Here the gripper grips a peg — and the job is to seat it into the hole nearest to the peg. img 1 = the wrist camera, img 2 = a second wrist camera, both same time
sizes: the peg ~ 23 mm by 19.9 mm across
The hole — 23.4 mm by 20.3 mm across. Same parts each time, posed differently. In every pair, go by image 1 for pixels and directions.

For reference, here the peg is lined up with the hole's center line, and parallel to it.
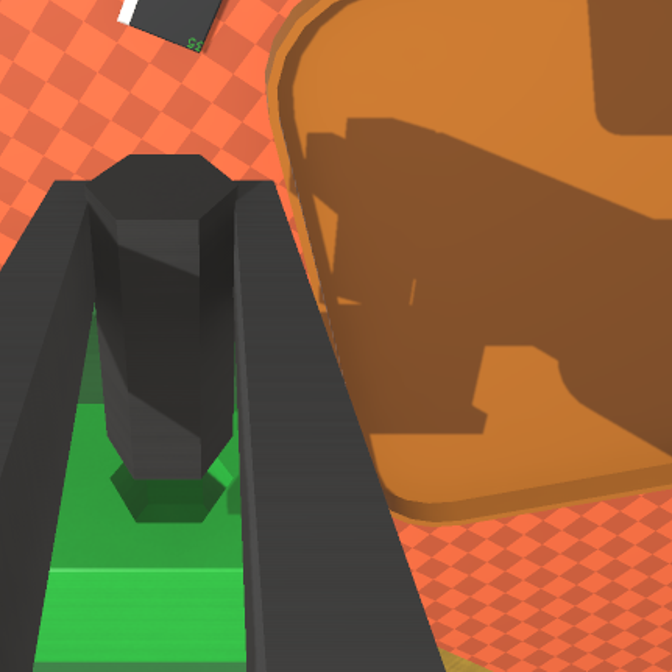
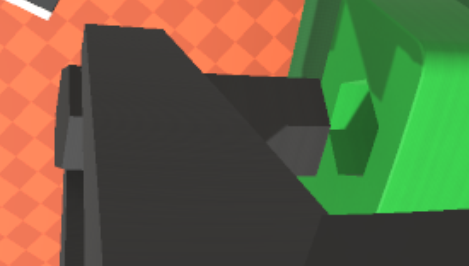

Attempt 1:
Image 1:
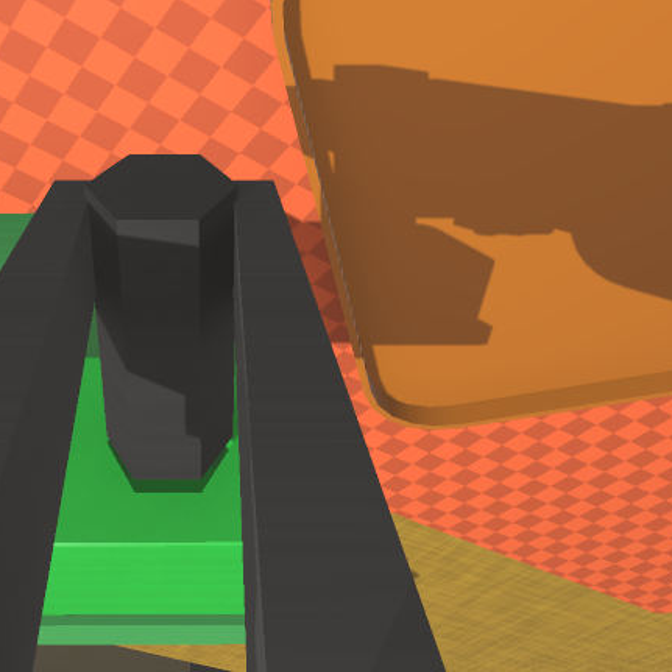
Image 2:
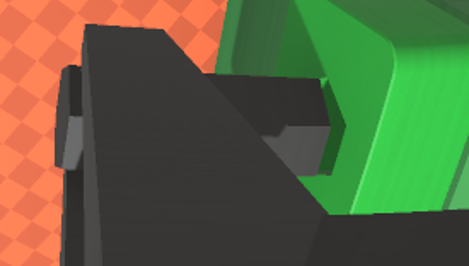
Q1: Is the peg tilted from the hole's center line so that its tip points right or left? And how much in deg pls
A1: 1° left
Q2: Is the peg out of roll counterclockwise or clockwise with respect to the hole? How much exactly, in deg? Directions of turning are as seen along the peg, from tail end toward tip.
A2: 0°
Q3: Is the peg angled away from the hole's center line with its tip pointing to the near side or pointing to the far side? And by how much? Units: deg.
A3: 10° to the near side
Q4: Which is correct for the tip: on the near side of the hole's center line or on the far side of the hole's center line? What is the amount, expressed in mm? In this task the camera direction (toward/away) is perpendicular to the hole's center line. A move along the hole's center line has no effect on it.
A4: 0.0 mm
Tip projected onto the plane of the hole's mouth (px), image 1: (170, 441)

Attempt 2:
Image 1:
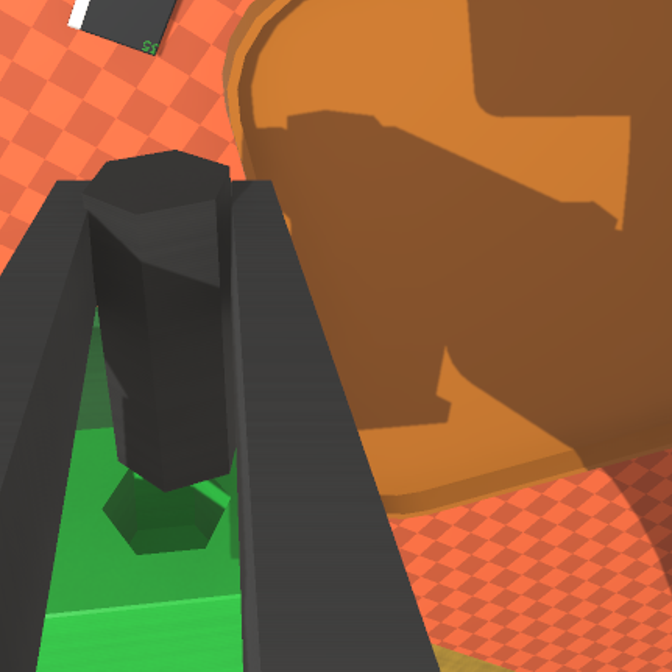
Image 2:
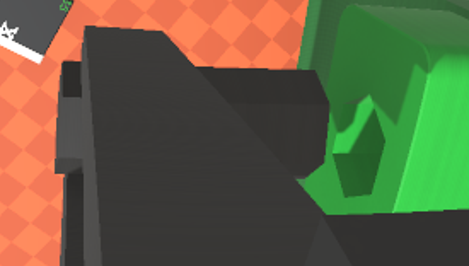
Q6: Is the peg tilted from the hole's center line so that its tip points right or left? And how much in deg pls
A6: 3° right
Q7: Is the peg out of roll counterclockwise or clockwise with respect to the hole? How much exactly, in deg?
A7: 12° counterclockwise
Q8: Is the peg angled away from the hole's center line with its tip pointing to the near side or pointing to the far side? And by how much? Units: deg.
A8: 4° to the near side
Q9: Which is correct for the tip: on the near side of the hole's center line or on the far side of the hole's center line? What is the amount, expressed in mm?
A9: 4.6 mm to the far side
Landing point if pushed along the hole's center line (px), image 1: (181, 482)

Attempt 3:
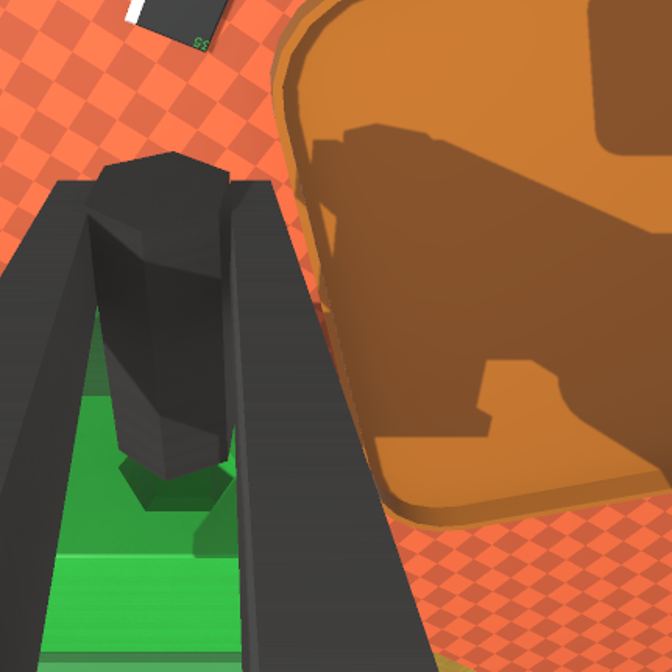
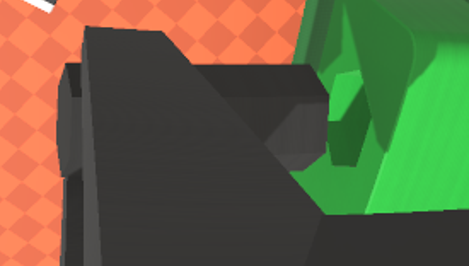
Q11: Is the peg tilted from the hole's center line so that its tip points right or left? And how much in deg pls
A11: 2° right
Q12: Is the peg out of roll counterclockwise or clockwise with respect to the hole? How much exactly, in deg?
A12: 21° counterclockwise
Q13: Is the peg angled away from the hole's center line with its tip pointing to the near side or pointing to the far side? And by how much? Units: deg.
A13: 3° to the far side
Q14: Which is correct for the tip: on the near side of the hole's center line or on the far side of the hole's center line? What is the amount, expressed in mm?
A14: 0.1 mm to the far side
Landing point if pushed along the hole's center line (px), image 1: (179, 467)

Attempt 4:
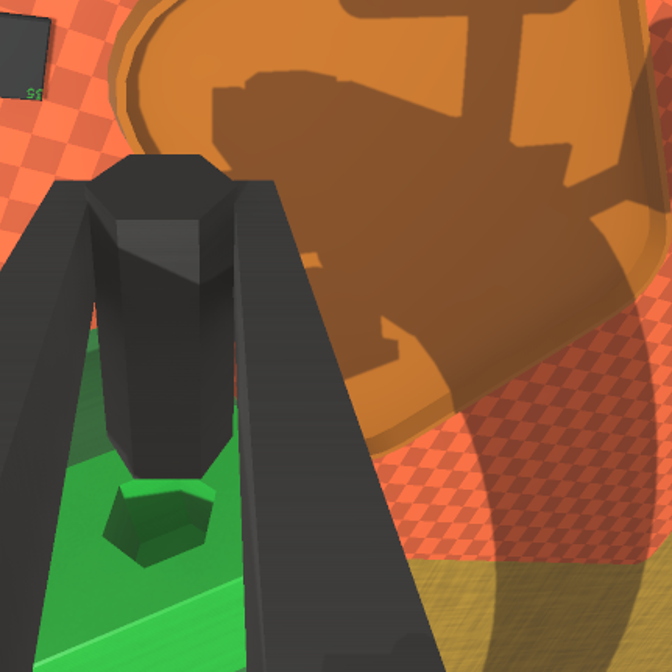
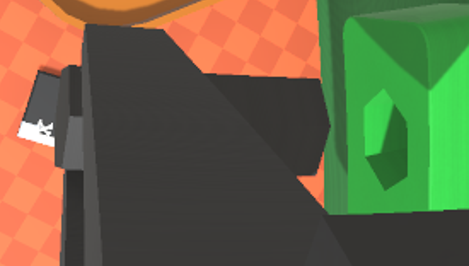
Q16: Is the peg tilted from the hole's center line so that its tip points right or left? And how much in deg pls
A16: 10° left
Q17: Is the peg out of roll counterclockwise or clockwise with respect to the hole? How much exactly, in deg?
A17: 18° clockwise
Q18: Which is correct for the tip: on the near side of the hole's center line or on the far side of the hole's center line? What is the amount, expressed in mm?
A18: 0.0 mm
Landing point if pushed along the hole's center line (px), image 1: (189, 502)

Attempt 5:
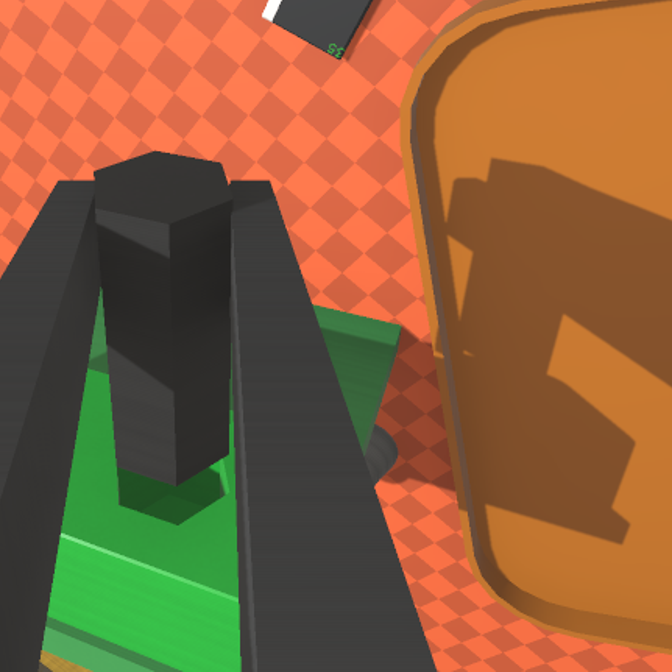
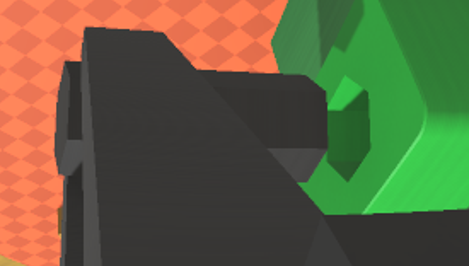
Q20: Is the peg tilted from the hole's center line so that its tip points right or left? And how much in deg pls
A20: 0°
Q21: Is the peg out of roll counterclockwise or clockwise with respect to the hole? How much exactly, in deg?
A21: 0°
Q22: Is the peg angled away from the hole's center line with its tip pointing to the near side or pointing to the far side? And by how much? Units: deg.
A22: 0°
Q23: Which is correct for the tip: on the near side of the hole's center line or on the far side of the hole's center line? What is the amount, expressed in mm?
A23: 0.0 mm
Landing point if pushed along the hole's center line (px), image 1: (171, 473)
